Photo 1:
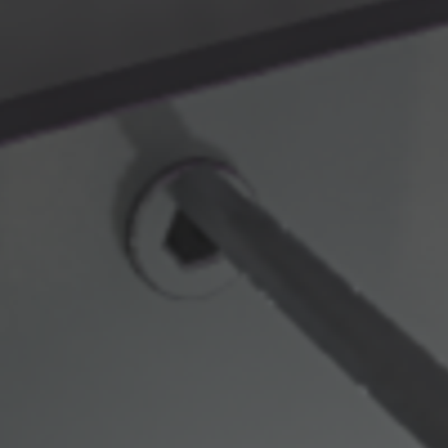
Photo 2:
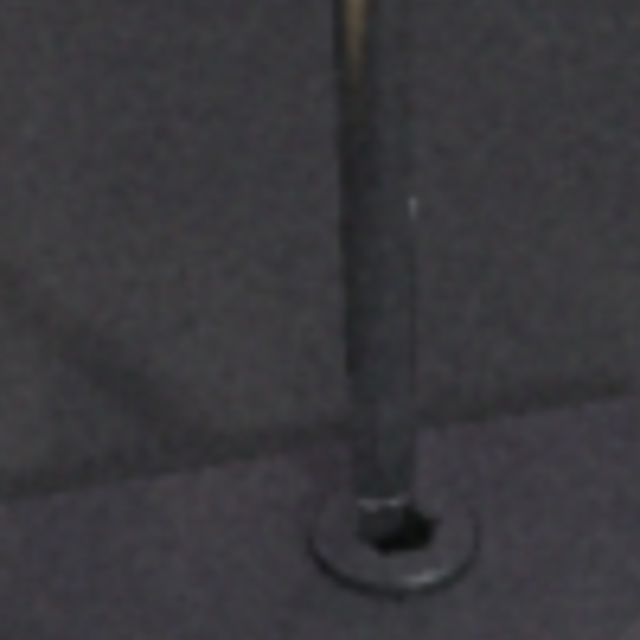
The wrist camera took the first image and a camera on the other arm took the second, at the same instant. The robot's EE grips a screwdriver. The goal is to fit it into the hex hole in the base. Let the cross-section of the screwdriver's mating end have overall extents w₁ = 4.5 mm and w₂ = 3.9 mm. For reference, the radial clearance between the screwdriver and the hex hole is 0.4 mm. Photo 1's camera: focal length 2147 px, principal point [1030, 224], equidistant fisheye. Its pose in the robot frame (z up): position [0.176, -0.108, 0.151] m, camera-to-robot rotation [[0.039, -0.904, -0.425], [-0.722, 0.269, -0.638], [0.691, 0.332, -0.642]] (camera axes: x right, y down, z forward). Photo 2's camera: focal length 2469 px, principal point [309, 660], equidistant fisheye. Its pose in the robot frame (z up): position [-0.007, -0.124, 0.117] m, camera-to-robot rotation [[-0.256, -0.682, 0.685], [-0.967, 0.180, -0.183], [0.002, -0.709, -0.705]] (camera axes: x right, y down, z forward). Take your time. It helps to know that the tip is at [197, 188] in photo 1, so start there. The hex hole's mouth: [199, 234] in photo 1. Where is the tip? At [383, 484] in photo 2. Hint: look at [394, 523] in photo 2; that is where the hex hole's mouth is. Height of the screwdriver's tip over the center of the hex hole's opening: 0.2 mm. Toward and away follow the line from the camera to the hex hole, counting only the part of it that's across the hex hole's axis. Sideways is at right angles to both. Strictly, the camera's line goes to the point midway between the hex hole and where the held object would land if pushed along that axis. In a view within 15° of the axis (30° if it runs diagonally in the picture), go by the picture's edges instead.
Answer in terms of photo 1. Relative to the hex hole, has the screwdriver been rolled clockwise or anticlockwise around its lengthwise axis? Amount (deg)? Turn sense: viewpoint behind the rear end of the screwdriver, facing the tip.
6° anticlockwise
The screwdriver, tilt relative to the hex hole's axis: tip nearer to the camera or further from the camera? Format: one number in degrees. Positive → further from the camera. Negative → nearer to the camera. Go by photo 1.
1
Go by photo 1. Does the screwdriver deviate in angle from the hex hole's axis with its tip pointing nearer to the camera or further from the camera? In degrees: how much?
1° further
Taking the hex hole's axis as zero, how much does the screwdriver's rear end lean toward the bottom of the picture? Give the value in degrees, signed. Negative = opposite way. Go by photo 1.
2
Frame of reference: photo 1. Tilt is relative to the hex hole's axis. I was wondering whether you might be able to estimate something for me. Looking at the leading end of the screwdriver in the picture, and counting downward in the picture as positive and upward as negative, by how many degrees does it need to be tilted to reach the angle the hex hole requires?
+2°
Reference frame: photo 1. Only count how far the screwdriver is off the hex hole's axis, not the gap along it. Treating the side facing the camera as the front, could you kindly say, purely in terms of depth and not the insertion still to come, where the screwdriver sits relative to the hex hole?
In front of it
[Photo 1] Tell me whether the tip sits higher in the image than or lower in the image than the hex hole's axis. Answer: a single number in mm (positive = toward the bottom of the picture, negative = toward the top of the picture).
-2.5
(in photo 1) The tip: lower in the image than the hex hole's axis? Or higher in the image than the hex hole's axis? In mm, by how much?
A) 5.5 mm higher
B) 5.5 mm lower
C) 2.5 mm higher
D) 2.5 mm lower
C
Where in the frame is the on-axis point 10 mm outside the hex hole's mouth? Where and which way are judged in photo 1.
[253, 281]
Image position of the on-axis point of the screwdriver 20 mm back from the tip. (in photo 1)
[303, 287]
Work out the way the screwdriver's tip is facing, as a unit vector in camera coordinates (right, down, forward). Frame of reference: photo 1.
[-0.66, -0.34, 0.67]
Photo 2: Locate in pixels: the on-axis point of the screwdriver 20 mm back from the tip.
[377, 238]
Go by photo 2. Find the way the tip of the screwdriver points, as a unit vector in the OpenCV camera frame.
[0.04, 0.70, 0.71]
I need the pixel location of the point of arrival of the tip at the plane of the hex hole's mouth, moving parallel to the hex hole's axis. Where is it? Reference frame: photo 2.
[383, 486]
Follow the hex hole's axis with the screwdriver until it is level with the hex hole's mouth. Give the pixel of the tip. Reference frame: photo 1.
[196, 187]
